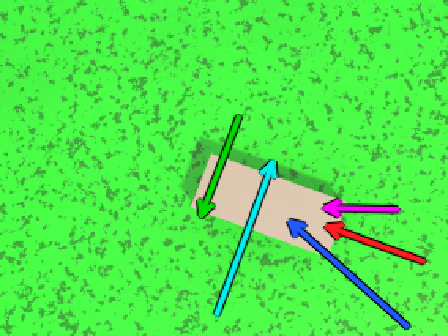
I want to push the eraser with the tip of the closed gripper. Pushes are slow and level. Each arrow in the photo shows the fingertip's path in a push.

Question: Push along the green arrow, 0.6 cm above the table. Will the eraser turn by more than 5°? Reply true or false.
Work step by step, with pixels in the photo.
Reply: The push goes from [239, 116] to [201, 215].
In the photo, it goes mostly down.
The center of mass is at [270, 206].
The push's line passes left of the center of mass.
Pushing down, left of the center of mass, turns it counterclockwise.
Answer: true
